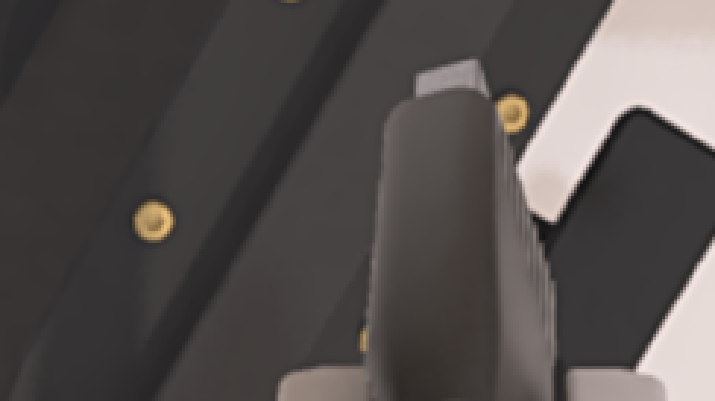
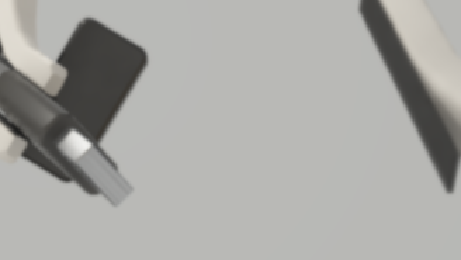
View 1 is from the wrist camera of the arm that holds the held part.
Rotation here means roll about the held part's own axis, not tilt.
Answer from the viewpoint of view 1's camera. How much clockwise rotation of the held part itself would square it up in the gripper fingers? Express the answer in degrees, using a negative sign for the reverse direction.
17
